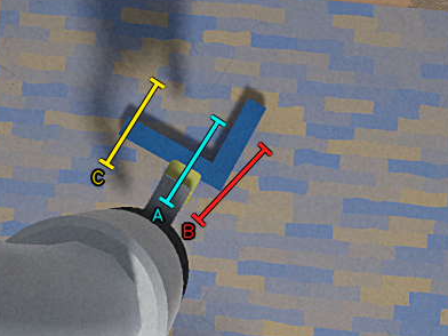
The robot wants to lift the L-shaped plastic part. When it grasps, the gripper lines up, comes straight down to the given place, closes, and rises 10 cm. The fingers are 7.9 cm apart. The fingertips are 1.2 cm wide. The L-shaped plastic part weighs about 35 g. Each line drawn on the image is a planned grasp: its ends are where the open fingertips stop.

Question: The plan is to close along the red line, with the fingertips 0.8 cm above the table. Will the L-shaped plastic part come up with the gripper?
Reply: No.
